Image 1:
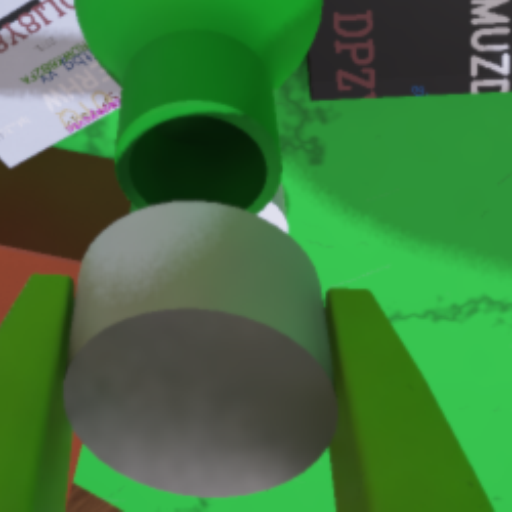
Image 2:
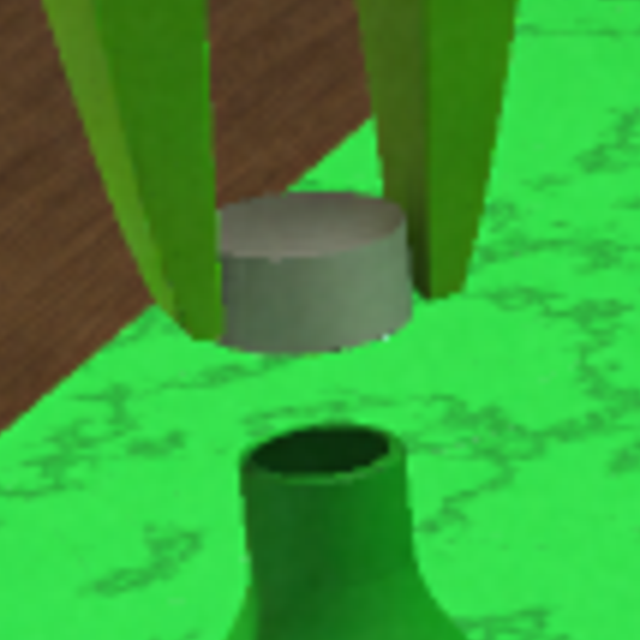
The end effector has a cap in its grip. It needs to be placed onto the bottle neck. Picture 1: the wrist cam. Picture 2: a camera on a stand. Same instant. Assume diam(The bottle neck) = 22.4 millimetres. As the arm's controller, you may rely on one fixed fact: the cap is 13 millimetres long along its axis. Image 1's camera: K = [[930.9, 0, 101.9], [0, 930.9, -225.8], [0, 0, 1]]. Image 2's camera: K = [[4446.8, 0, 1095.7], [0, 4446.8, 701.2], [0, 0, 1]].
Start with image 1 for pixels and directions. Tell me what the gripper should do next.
It's lined up and straight, so slide it straight on.
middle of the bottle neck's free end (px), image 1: (197, 170)
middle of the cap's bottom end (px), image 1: (198, 292)
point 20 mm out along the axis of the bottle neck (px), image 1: (198, 303)
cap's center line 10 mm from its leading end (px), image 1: (198, 375)
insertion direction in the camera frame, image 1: [0.09, -0.36, 0.93]
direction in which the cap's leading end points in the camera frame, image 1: [0.10, -0.36, 0.93]
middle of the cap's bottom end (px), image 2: (308, 320)
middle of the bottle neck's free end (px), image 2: (321, 451)
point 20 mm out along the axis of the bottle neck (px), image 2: (307, 309)
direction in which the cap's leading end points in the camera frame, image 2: [0.02, 0.91, 0.42]
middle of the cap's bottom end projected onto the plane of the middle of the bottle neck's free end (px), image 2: (321, 451)
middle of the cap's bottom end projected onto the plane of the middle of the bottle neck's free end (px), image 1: (197, 170)
